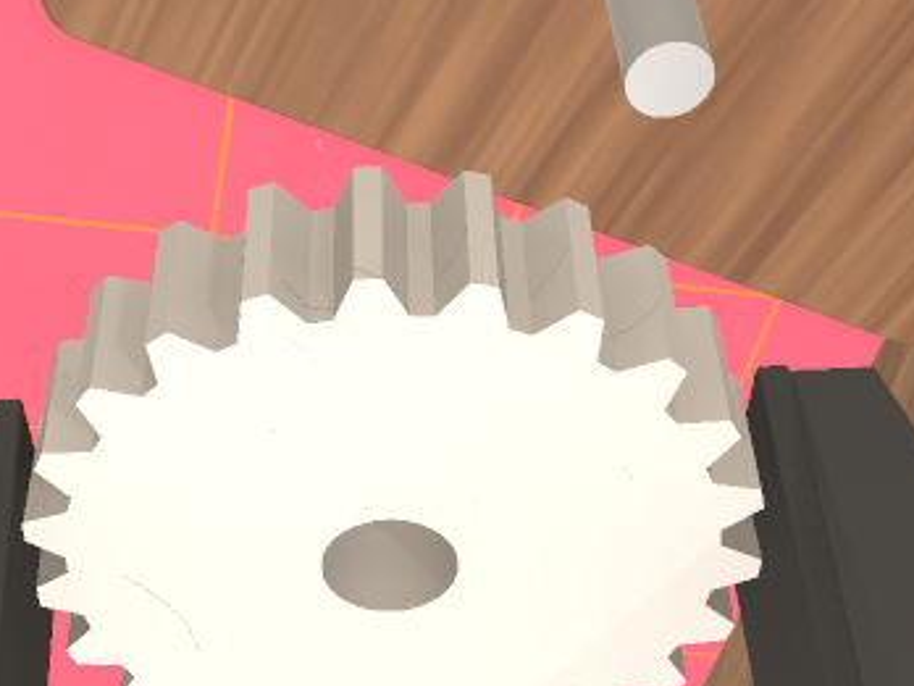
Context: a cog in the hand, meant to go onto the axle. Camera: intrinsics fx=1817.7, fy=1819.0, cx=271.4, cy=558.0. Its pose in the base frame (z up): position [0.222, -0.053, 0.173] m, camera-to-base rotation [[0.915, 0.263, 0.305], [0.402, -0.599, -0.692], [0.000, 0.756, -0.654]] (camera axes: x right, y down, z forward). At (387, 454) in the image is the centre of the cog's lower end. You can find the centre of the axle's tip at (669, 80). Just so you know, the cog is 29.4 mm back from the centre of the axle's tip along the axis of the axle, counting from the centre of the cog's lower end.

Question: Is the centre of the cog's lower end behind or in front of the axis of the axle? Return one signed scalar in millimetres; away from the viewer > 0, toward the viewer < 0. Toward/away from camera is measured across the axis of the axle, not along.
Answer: 5
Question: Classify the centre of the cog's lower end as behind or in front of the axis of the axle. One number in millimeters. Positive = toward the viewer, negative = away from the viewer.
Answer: -5
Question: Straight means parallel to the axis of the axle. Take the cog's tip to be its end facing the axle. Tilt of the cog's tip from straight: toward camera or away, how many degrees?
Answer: Away, 1.8°
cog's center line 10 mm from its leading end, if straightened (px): (394, 562)
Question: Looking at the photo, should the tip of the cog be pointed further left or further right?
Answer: It should be pointed further left.
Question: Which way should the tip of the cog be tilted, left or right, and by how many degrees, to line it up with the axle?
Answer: Left, 1.5 degrees
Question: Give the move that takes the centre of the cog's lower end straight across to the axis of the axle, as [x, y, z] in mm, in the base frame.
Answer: [16.1, 18.5, 0.0]
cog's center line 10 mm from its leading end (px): (389, 559)
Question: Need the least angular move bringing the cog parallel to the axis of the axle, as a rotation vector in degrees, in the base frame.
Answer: [1, 2, 0]
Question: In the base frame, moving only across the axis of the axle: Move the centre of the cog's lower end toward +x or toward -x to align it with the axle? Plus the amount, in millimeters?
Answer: 16 mm +x
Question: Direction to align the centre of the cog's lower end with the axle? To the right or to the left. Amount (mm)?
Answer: 24 mm right
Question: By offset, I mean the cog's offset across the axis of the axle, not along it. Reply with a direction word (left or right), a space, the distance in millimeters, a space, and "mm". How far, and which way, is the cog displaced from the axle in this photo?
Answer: left 24 mm
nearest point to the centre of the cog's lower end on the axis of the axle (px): (734, 343)
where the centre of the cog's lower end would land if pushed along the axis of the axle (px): (372, 190)
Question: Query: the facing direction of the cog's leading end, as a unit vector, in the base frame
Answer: [0.04, -0.01, -1.00]
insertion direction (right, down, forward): [0.00, -0.76, 0.65]
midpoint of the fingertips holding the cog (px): (386, 456)
